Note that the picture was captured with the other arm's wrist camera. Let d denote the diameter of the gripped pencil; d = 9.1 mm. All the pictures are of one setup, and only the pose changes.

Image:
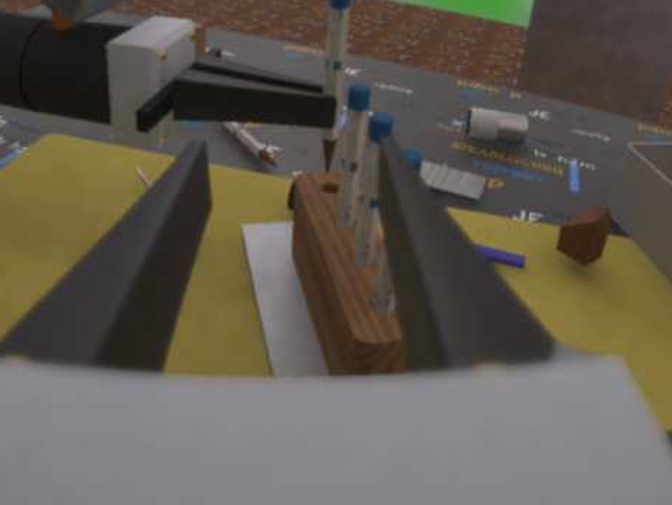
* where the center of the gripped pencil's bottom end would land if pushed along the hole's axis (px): (325, 186)

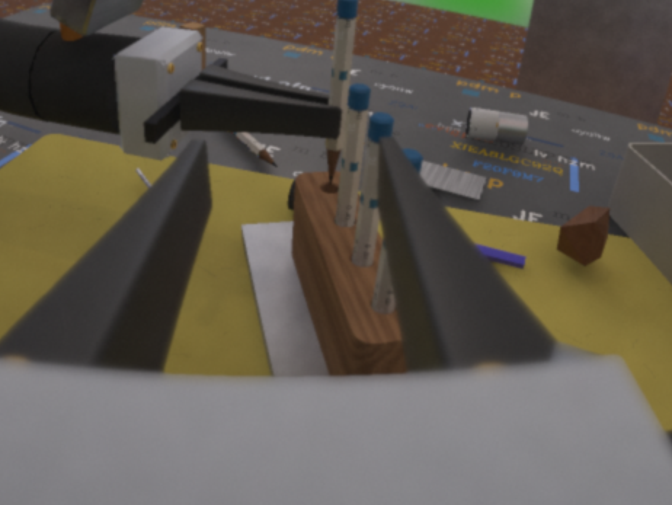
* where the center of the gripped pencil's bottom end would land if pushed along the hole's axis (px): (330, 187)

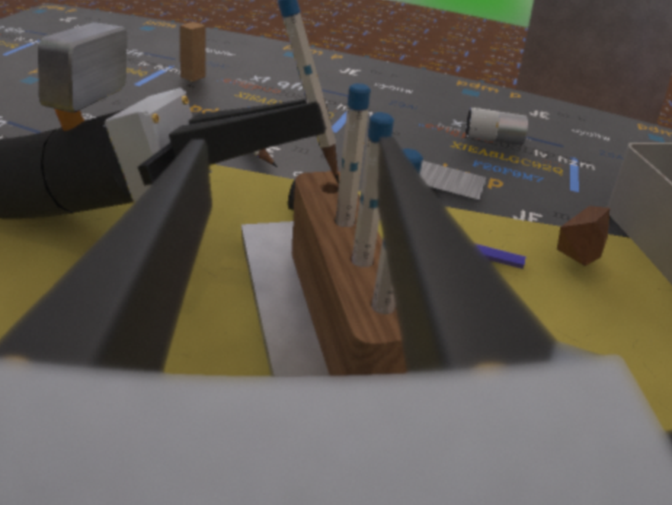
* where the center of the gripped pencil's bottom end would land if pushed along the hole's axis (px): (337, 190)

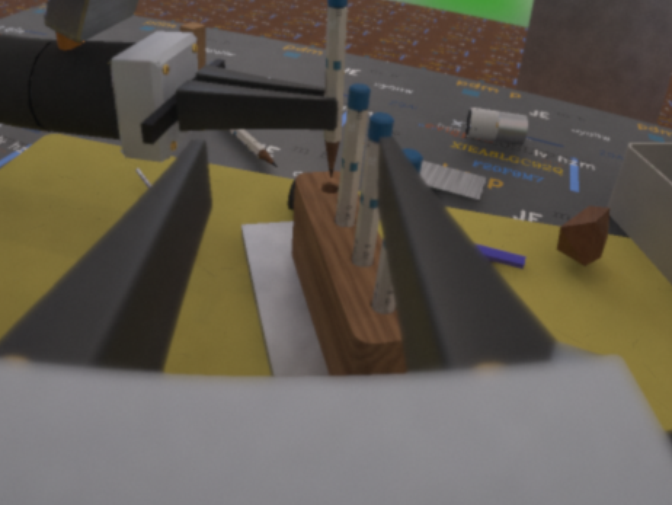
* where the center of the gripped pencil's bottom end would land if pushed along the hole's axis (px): (330, 187)

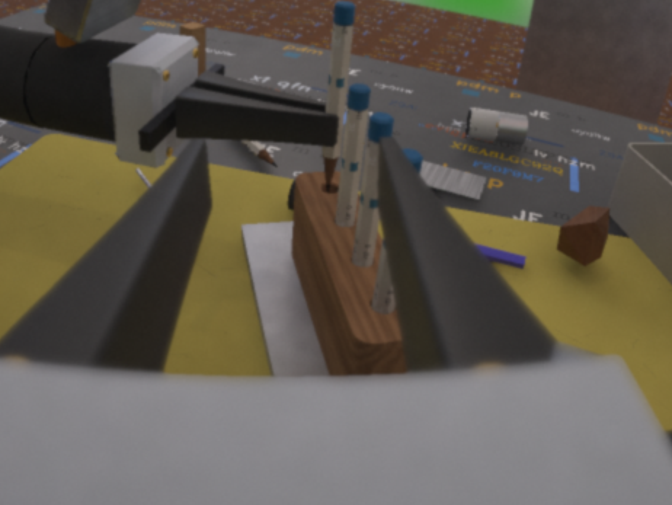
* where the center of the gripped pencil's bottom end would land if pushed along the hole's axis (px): (327, 192)

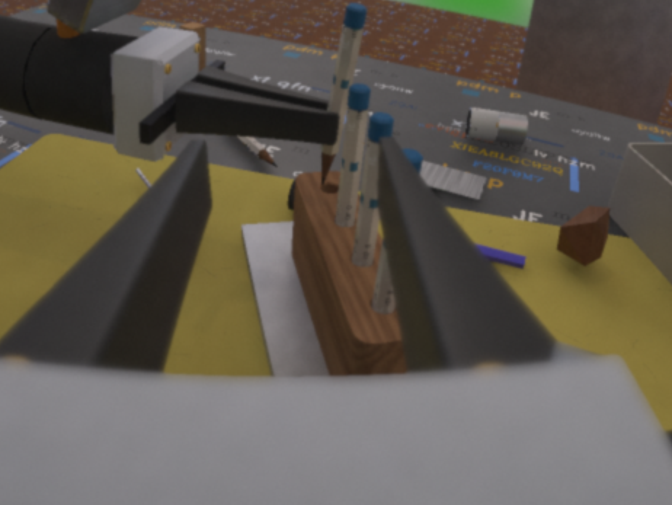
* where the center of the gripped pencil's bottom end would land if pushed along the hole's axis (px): (322, 187)

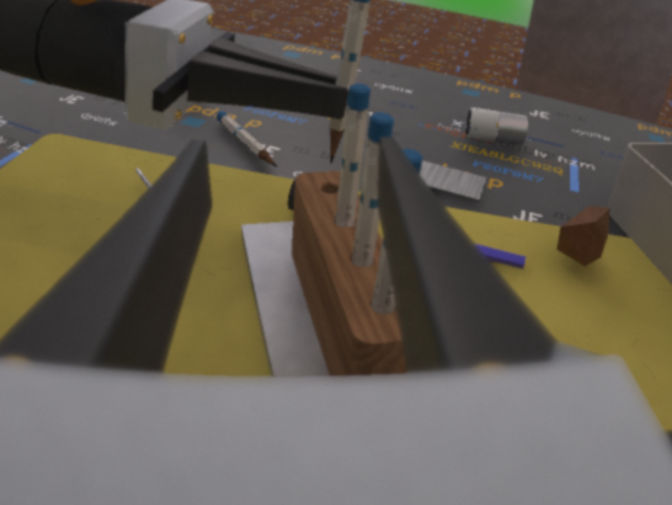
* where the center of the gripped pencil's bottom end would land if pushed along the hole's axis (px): (329, 179)

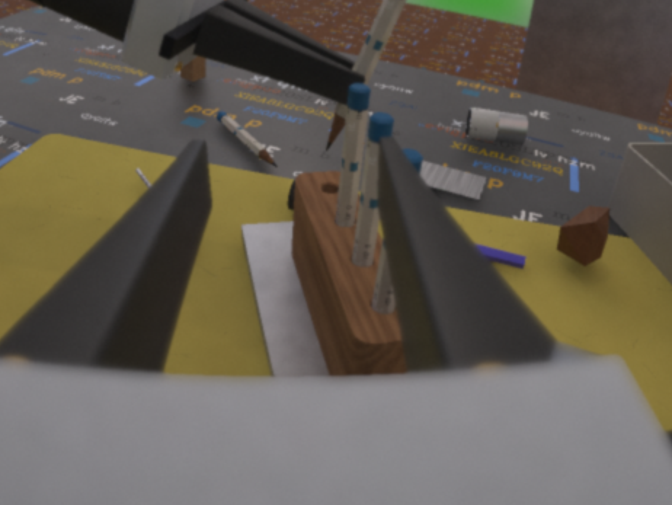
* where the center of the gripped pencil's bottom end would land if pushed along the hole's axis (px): (322, 189)
